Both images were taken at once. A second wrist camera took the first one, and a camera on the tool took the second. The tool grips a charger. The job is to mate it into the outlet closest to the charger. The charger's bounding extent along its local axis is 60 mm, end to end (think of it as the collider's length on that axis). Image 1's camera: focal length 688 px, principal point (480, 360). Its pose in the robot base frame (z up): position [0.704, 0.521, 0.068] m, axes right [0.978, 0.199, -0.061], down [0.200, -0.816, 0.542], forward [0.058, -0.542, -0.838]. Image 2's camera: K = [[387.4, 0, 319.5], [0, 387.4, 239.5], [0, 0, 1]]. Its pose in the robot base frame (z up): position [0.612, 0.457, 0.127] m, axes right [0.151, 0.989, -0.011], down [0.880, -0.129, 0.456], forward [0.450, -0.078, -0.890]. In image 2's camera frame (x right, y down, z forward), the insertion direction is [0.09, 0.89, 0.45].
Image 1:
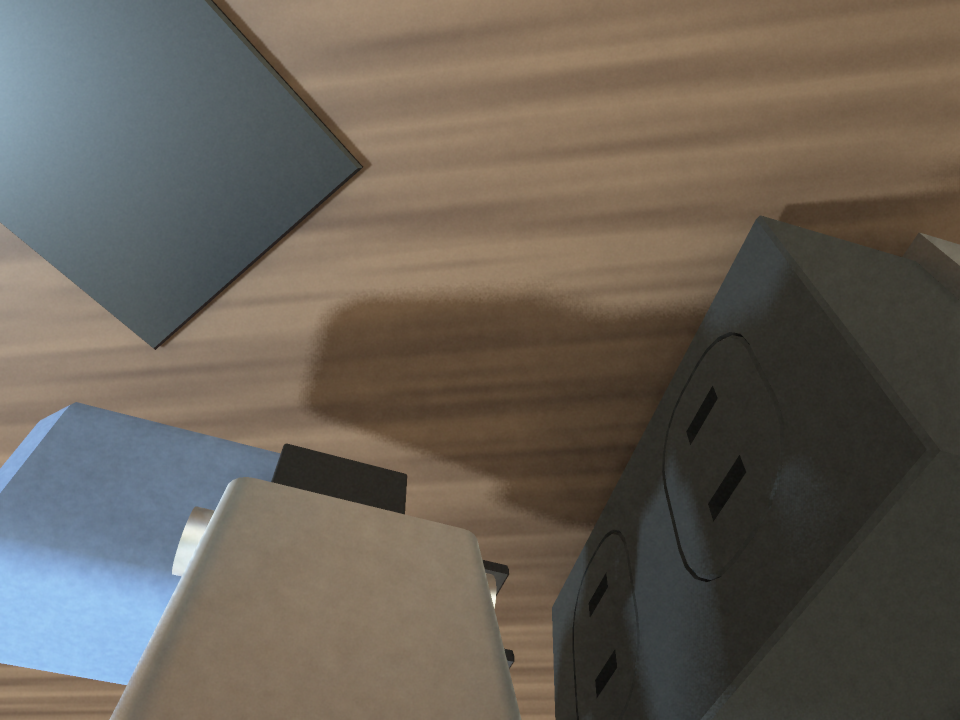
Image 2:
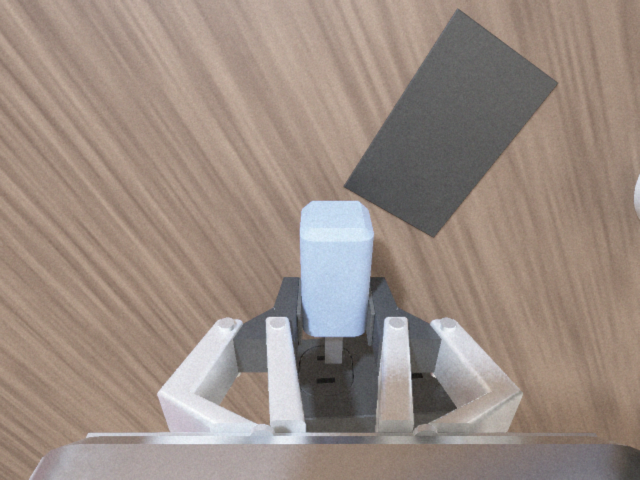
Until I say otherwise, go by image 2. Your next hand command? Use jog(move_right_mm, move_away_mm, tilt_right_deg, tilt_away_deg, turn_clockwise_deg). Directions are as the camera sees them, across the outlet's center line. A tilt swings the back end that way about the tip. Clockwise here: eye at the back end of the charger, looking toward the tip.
jog(-3.6, 5.7, -5, 5, 0)

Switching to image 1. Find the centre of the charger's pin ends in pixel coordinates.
(503, 625)

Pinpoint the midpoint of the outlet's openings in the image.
(601, 632)

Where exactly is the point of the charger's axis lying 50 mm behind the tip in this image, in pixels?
(98, 538)

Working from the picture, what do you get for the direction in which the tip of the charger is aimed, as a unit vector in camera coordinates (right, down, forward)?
[0.94, 0.28, 0.20]

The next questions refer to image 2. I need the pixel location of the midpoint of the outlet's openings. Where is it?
(325, 368)

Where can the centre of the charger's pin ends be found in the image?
(332, 349)

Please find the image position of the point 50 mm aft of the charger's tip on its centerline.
(335, 241)

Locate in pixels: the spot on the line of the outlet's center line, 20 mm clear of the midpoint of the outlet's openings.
(321, 331)

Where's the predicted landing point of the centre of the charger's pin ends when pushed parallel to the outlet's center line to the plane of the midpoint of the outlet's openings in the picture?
(335, 378)

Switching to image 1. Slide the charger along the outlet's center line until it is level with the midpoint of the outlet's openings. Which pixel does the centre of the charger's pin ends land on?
(616, 650)
